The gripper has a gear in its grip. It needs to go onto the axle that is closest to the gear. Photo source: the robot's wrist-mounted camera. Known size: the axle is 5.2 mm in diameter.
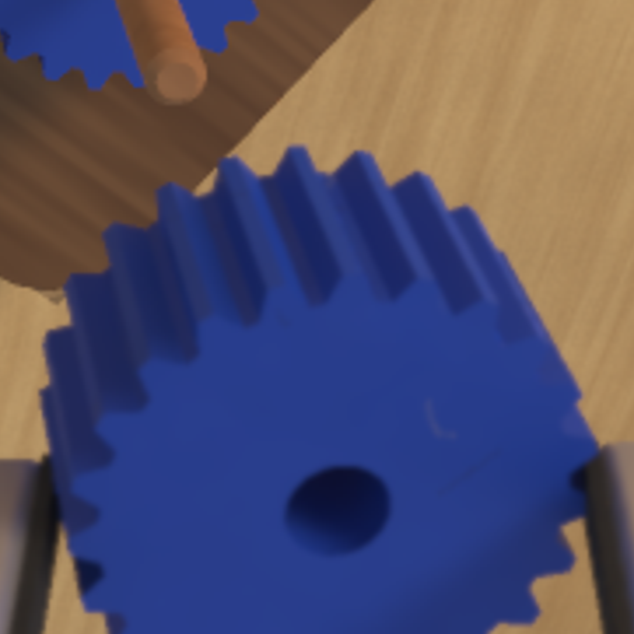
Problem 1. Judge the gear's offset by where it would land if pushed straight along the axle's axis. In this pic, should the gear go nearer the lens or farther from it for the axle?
Nearer
